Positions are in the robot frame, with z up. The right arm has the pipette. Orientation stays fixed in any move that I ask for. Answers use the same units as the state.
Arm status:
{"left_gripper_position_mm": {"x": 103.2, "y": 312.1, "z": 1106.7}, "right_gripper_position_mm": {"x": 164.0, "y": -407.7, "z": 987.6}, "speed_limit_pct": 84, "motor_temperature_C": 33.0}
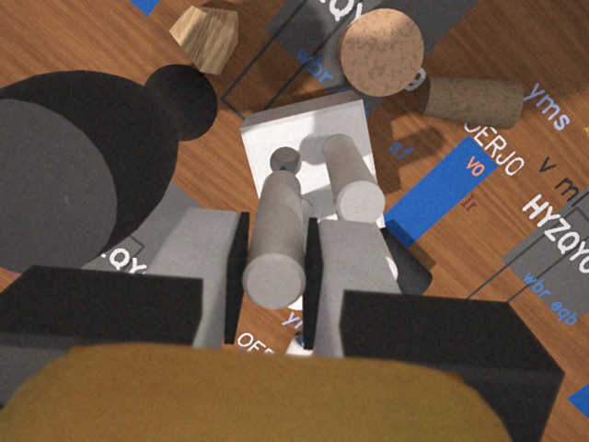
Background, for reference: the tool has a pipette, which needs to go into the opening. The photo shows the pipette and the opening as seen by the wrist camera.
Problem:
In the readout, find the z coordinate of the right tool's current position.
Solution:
987.6 mm
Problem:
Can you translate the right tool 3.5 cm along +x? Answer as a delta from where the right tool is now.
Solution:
{"x": 35.0, "y": 0.0, "z": 0.0}
